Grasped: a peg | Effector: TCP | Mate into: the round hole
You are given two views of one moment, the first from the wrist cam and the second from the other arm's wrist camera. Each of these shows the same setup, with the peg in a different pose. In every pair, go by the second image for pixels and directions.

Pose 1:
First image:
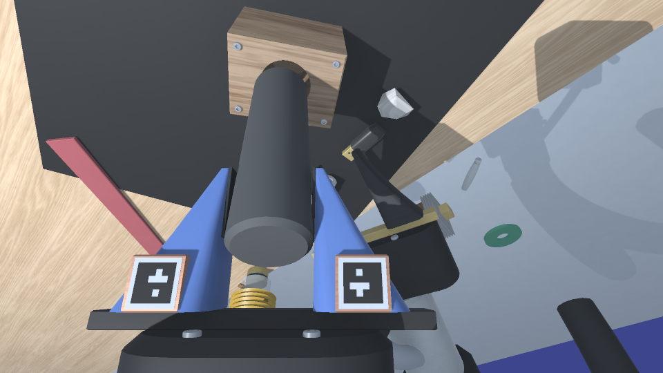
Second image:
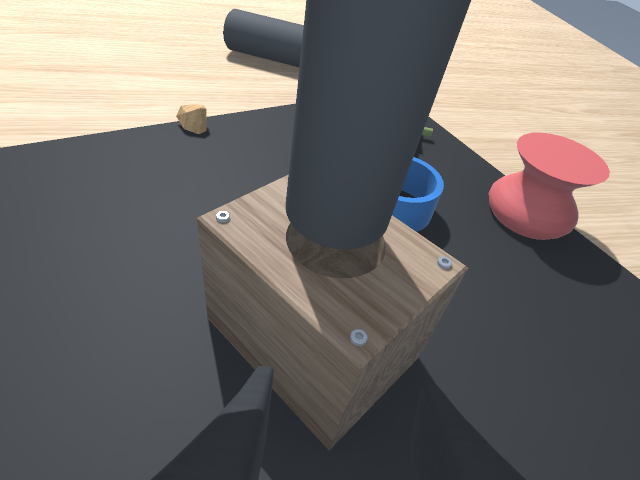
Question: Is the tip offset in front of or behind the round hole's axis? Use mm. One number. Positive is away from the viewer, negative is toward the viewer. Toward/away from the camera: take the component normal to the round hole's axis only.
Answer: +1.6

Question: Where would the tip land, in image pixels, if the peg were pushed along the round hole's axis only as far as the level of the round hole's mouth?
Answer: [332, 234]

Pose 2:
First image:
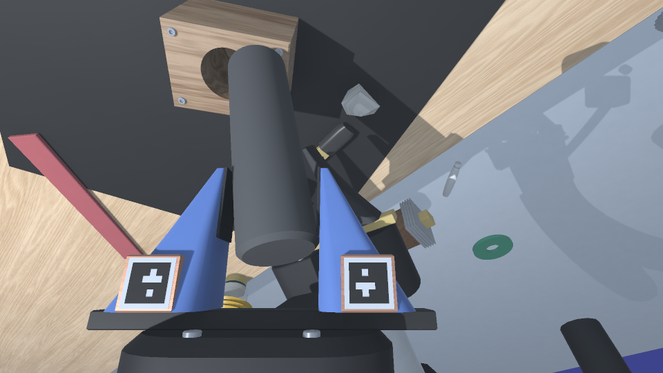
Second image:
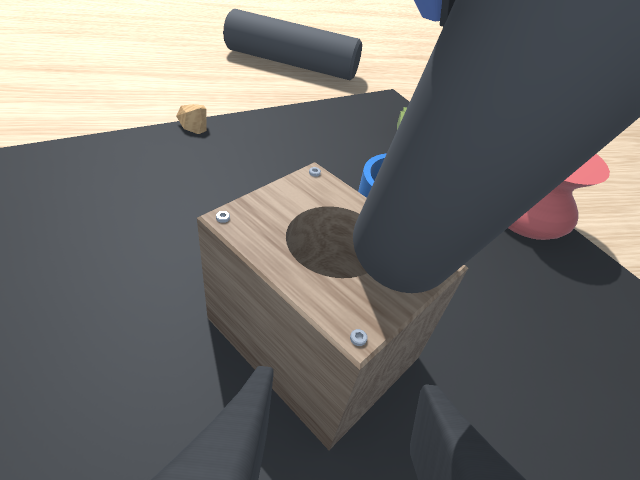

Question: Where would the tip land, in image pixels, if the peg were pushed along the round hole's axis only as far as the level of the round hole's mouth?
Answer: [398, 257]
